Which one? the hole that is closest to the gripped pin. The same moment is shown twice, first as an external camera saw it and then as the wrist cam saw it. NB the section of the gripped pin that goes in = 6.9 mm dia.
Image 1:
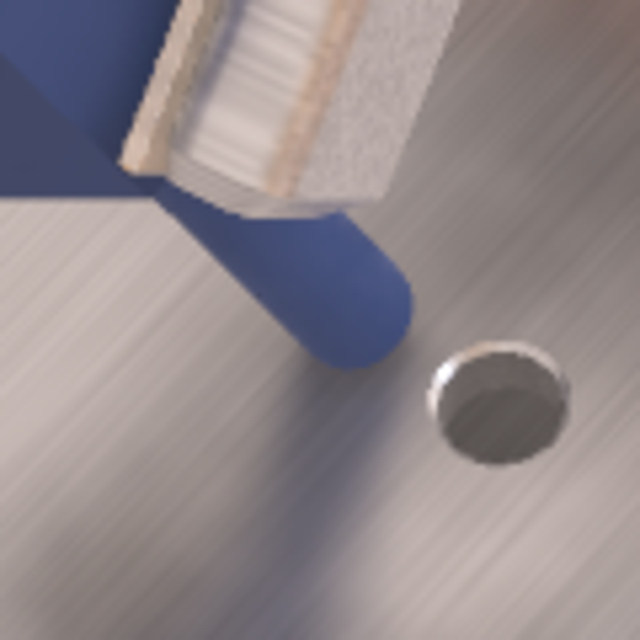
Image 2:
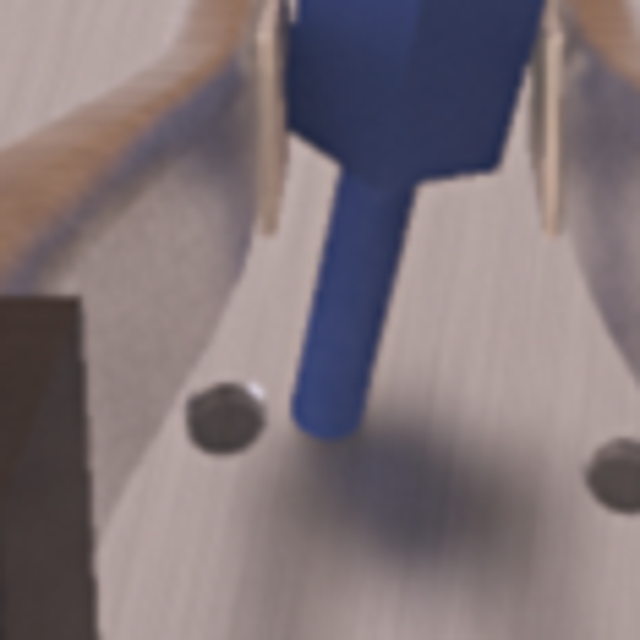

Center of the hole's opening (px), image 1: (500, 403)
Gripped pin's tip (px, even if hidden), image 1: (361, 317)
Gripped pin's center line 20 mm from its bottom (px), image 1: (223, 177)
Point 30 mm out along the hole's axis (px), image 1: (455, 112)
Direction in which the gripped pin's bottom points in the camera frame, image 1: [0.26, 0.21, 0.94]
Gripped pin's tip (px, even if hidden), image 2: (325, 416)
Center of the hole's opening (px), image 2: (225, 416)
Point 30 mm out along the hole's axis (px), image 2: (197, 252)
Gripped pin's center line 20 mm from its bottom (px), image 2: (359, 265)
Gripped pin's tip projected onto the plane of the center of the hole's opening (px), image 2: (325, 420)
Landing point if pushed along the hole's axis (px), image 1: (363, 326)

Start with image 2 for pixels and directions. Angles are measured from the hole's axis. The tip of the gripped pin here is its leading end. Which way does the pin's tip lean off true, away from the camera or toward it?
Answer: Toward

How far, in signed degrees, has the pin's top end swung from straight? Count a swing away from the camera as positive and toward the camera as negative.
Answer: +13.0°

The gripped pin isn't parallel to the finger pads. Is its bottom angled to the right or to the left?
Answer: Left

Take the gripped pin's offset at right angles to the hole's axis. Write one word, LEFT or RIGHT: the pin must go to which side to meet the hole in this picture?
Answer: LEFT

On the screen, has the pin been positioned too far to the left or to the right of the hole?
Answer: It has been positioned too far to the right.

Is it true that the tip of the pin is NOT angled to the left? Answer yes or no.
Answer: no

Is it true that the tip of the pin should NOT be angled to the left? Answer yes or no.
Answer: yes

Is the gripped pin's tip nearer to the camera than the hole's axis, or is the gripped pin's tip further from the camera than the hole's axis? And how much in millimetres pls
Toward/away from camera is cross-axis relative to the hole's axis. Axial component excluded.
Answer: 2 mm nearer

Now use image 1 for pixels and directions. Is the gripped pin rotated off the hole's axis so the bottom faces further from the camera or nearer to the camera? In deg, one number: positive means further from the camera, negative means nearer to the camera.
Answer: 4.9

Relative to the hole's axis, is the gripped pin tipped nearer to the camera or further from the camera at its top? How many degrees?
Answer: 4.9° nearer

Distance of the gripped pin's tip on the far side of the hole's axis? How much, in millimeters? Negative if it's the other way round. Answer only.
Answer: 6

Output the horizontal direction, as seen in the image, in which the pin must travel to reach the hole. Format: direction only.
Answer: right

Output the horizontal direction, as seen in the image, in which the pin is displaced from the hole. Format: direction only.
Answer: left
